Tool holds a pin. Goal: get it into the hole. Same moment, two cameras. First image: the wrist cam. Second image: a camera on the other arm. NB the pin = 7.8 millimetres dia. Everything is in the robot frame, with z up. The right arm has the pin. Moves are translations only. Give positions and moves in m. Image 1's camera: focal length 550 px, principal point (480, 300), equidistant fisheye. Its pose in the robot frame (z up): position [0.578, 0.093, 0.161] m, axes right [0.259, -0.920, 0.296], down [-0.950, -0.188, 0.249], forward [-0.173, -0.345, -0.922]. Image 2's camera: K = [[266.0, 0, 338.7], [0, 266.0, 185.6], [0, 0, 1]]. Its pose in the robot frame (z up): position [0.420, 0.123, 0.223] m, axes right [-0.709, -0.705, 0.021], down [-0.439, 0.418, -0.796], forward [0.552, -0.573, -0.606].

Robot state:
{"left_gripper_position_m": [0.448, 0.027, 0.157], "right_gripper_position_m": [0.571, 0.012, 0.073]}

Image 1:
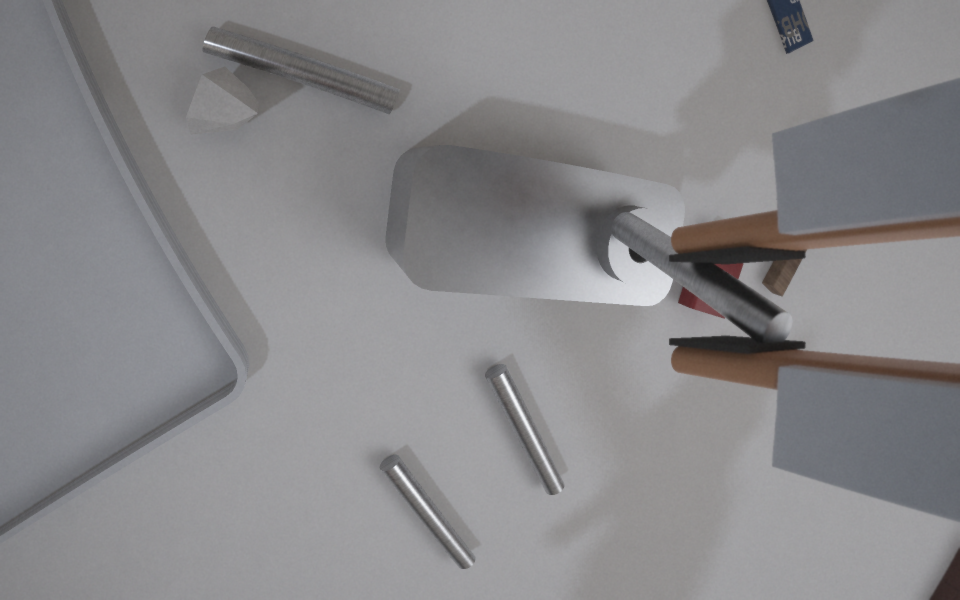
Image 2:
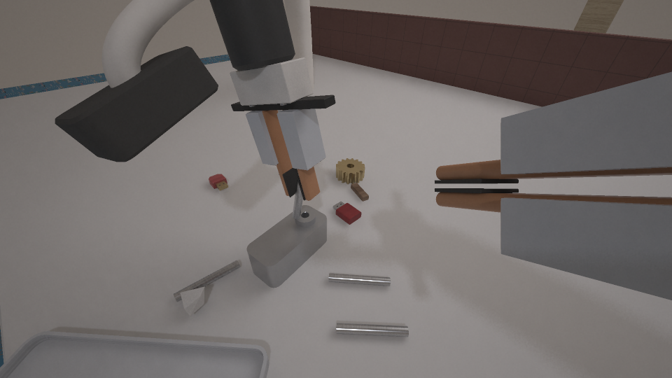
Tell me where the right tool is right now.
[0.571, 0.012, 0.073]
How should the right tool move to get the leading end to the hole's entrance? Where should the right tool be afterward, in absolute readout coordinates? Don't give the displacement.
[0.567, 0.004, 0.072]
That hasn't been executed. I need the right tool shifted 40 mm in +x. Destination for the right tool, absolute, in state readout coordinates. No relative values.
[0.611, 0.012, 0.073]
